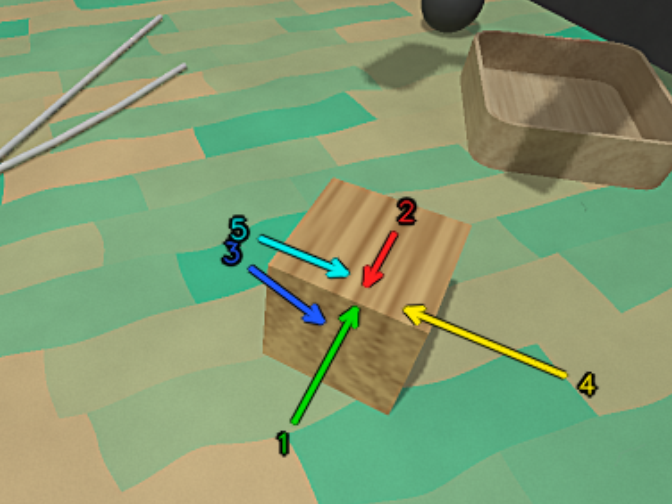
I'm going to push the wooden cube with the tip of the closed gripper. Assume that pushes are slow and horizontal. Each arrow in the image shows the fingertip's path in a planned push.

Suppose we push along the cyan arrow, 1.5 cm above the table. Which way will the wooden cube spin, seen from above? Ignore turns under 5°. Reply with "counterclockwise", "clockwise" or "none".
clockwise
